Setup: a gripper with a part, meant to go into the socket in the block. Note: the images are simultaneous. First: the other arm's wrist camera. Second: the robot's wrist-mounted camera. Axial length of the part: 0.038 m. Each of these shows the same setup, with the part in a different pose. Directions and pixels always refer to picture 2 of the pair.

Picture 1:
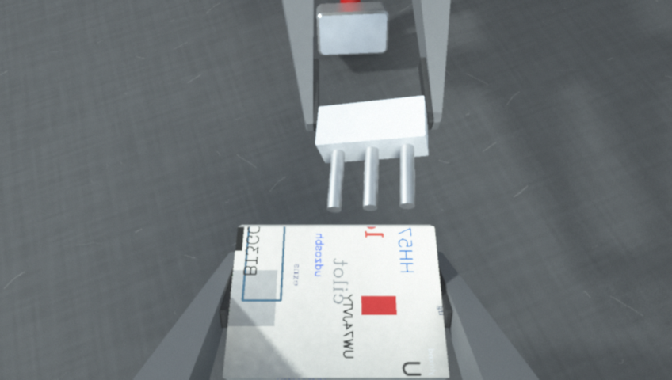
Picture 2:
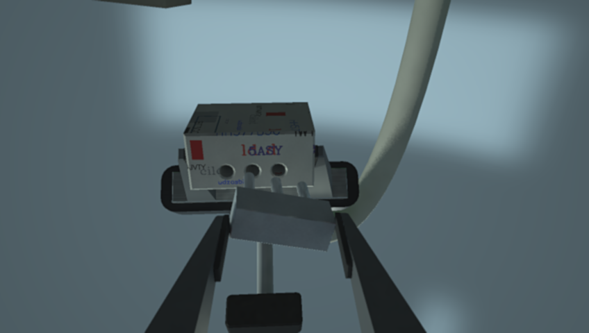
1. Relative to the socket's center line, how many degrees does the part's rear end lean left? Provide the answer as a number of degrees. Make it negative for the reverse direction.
-4

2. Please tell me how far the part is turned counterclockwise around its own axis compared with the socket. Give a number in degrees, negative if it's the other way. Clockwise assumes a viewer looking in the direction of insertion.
-14

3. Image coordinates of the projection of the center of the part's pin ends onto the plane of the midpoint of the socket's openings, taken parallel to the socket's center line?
[275, 172]

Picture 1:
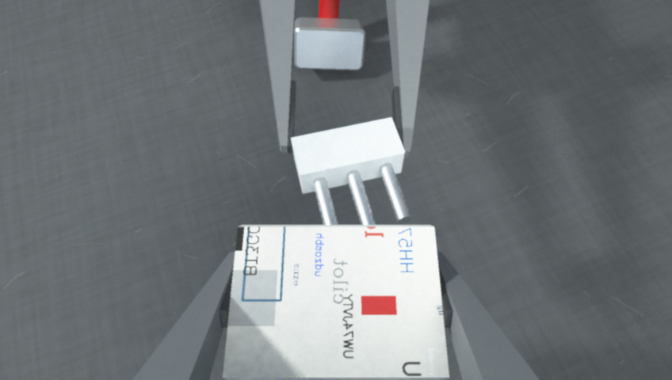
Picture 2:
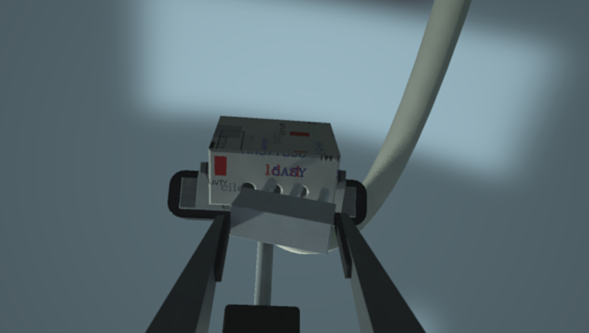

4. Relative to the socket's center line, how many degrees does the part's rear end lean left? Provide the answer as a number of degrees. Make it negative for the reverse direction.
13

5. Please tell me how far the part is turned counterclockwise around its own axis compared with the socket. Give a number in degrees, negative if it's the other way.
-1

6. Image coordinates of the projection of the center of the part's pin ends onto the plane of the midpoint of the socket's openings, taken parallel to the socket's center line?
[297, 182]

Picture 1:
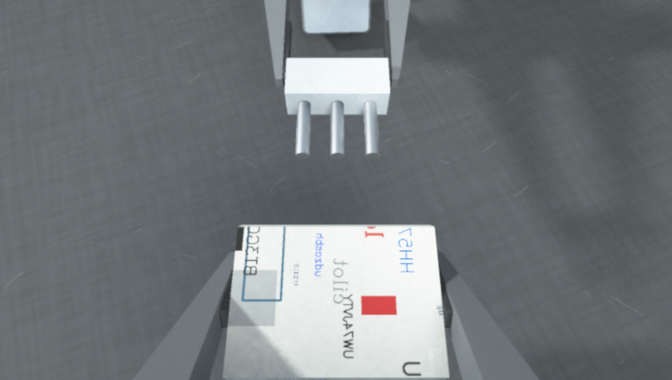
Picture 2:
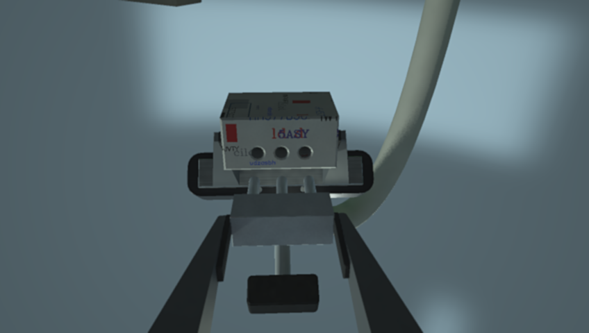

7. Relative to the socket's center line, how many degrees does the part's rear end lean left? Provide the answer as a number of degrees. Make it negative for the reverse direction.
0

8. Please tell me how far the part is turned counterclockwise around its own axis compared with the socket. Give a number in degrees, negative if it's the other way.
0

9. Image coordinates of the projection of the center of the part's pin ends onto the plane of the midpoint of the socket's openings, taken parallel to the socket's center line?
[281, 153]
